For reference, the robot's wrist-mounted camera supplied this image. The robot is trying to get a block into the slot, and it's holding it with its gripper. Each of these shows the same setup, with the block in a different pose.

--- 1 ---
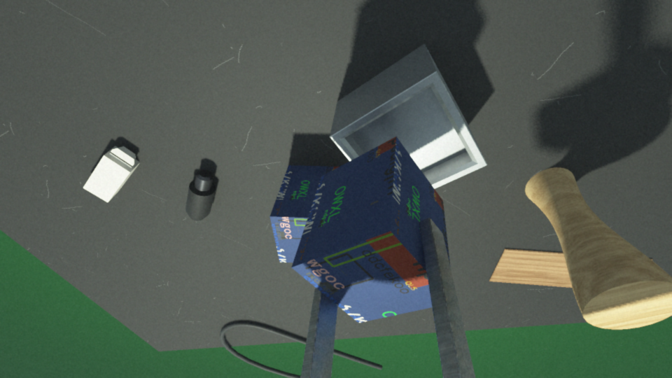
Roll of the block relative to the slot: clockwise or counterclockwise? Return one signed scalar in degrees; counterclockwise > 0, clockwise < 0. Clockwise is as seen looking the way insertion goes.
+2
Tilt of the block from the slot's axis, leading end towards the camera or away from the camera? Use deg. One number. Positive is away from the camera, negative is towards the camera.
-1

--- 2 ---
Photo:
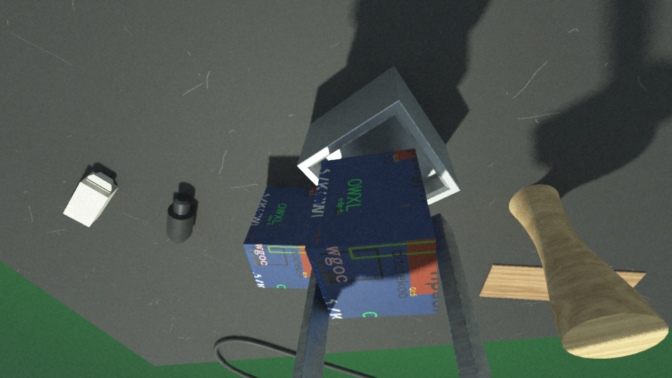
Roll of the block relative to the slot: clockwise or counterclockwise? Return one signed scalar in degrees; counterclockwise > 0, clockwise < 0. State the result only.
-26
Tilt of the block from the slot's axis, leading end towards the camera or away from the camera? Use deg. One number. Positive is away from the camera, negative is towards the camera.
+1

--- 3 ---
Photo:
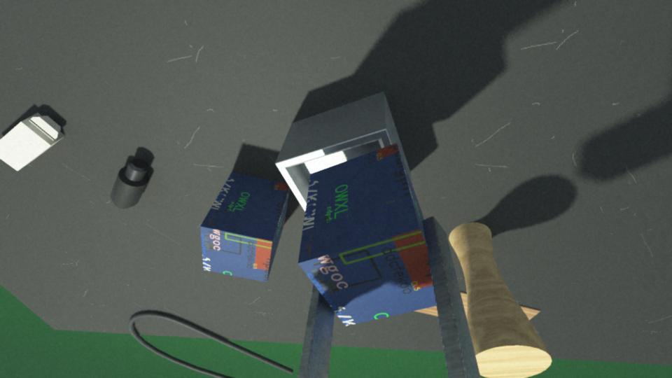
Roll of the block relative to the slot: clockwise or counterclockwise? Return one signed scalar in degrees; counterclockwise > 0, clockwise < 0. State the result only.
+1
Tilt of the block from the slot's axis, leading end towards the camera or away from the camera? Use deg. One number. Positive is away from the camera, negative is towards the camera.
+2

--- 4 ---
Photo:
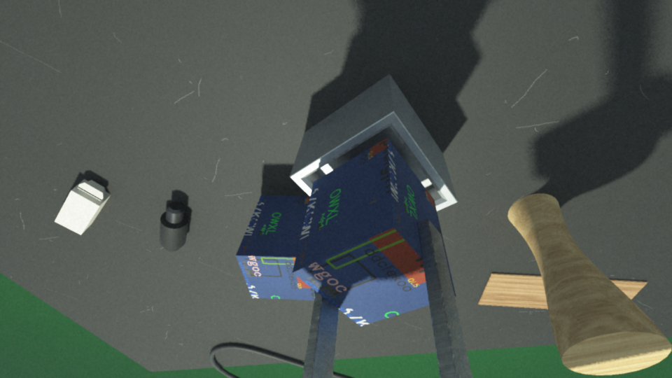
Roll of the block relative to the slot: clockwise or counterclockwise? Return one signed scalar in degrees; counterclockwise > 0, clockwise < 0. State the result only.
0
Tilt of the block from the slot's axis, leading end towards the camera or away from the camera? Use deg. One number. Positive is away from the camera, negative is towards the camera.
0

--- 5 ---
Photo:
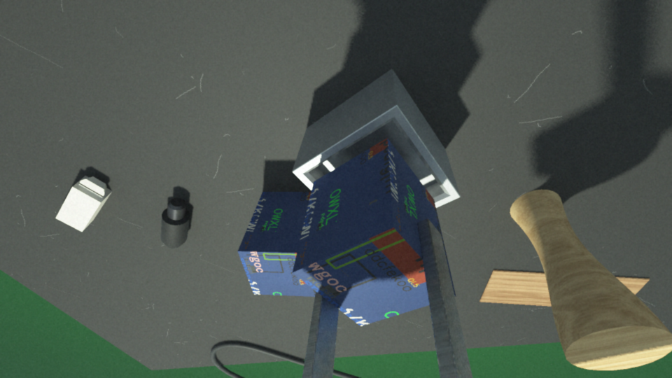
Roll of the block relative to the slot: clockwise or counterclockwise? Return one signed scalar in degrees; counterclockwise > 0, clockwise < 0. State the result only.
0
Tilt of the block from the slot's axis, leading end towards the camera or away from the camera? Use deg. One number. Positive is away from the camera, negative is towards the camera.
0

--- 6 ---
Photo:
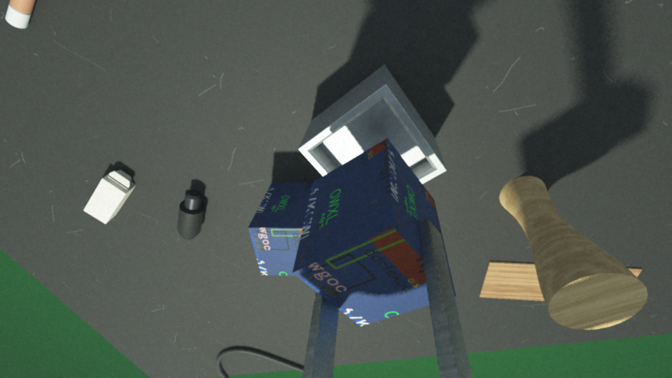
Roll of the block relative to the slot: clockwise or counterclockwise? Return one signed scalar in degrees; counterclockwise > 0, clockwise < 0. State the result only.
-1
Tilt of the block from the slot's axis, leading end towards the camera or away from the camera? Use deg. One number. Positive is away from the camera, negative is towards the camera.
-6

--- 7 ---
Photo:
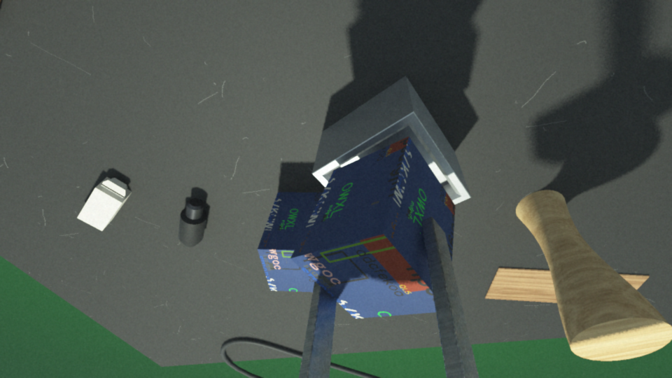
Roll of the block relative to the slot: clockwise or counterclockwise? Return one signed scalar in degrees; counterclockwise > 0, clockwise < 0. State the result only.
0
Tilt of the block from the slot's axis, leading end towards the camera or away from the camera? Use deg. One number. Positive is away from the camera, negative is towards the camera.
-2

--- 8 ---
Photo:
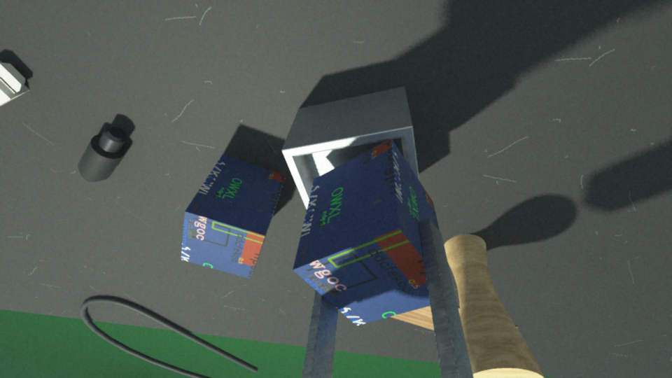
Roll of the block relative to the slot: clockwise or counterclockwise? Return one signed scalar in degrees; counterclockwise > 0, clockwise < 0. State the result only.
+20
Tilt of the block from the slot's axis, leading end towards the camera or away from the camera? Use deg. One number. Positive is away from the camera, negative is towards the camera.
0
